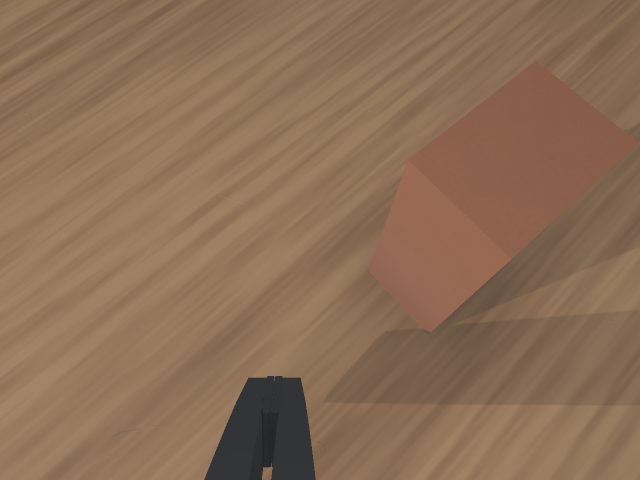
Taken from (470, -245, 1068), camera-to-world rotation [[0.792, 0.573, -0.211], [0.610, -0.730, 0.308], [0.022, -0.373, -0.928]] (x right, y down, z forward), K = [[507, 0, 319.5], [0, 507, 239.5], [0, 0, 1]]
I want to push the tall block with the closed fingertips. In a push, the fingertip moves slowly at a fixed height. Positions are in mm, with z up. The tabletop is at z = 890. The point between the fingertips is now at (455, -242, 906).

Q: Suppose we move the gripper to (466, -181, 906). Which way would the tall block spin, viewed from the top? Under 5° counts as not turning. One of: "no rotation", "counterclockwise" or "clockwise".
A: no rotation

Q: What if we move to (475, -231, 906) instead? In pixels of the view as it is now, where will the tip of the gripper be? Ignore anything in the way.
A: (349, 415)

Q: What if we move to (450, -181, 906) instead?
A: (378, 245)

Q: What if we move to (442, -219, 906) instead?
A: (289, 317)

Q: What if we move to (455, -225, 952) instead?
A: (310, 324)

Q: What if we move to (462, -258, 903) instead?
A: (258, 462)

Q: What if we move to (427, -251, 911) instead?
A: (183, 363)

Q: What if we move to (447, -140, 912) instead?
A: (437, 151)
